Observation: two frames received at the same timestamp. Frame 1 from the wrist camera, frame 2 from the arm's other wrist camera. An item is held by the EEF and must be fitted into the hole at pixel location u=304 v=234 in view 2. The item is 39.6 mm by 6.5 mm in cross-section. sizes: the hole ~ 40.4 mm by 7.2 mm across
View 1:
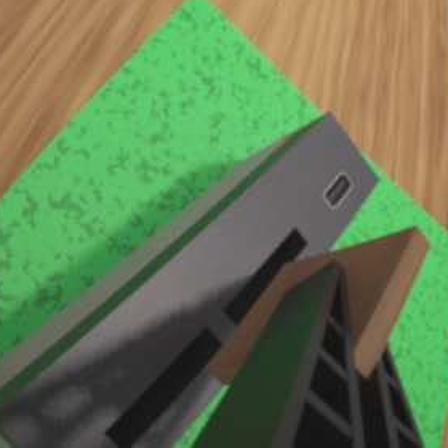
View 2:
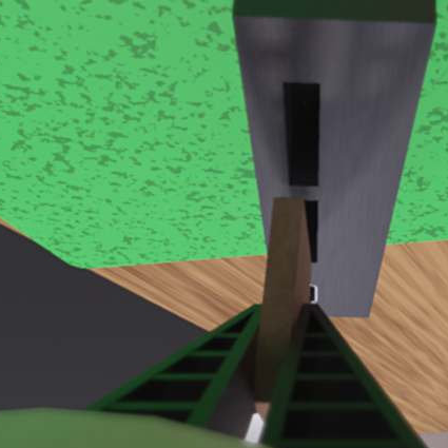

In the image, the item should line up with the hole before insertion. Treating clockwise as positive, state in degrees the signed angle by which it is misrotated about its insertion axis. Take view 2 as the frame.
-2.6°
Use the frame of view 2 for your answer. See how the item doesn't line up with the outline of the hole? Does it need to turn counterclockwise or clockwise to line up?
clockwise
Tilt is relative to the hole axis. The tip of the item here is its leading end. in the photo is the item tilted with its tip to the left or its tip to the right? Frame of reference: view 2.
right
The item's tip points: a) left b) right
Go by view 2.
b
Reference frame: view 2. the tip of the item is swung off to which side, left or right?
right
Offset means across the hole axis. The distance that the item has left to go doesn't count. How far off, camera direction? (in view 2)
20.7 mm too close to the camera.
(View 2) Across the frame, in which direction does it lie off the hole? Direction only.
left
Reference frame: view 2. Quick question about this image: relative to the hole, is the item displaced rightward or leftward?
It's displaced leftward.
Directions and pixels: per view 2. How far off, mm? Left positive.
2.5 mm
